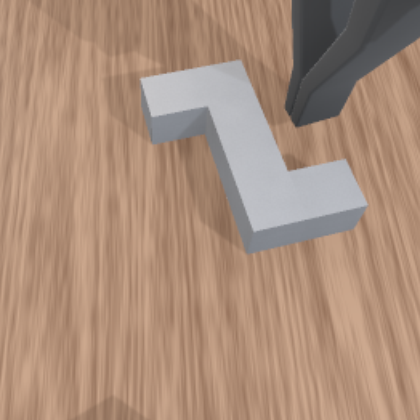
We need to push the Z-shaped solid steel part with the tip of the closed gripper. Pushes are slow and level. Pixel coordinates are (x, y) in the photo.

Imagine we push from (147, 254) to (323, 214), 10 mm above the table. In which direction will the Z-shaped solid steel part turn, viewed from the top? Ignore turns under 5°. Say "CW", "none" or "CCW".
CCW
